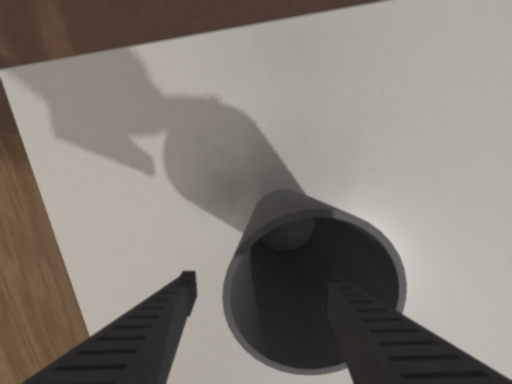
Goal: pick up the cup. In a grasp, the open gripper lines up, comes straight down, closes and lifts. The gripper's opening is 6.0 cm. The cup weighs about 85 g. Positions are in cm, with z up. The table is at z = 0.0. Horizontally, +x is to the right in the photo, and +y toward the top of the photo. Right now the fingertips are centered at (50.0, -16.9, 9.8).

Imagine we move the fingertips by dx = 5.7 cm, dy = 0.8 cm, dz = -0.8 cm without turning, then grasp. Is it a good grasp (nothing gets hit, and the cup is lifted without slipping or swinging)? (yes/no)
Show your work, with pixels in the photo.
Open fingertips: (307, 260) and (419, 257)
Their height above the table: 9.0 cm
Way in: clear.
The fingers overlap it by 2.2 cm from their tips.
Width at the pads: 0.6 cm
Once gripped, the pads press on it about 5° from head-on.
Weight: about 85 g
Center of mass: (294, 245), 3.8 cm horizontally from the middle of where it's gripped
The pads can hold that.
Answer: yes
